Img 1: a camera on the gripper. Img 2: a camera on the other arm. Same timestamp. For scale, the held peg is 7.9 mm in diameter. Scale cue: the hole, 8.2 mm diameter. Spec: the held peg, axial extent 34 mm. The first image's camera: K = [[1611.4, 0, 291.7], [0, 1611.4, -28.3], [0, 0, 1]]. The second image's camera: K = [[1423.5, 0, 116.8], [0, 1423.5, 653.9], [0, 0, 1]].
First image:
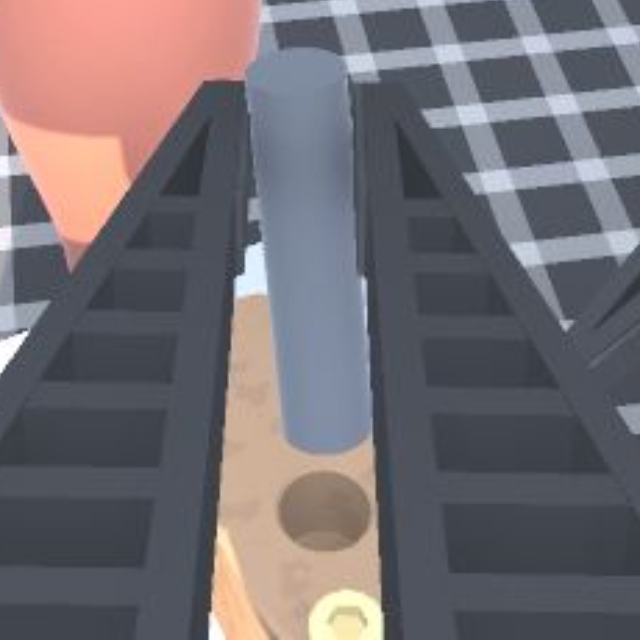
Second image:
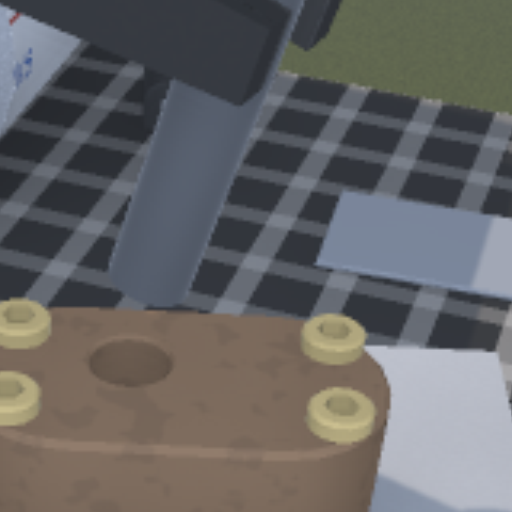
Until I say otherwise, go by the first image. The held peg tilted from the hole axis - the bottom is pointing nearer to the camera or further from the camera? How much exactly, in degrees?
Nearer, 14 degrees
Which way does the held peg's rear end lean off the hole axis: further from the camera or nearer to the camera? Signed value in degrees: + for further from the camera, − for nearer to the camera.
14
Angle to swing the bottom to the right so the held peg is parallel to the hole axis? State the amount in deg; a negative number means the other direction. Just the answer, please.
-6
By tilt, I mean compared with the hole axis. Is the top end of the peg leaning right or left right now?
Left
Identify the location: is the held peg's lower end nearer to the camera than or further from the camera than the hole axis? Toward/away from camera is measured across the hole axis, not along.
Further
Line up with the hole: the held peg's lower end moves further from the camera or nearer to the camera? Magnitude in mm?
Nearer, 1.6 mm
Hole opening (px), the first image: (325, 507)
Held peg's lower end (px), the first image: (327, 424)
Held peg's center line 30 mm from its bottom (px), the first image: (299, 115)
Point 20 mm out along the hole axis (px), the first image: (329, 361)
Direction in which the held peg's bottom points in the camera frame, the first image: [0.08, 0.92, 0.39]
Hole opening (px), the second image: (130, 360)
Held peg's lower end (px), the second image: (148, 280)
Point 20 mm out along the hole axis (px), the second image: (137, 171)
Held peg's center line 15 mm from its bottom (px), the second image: (200, 138)
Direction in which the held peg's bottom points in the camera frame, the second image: [-0.28, 0.62, 0.73]
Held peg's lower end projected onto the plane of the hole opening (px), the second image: (144, 365)
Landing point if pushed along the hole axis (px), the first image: (325, 491)
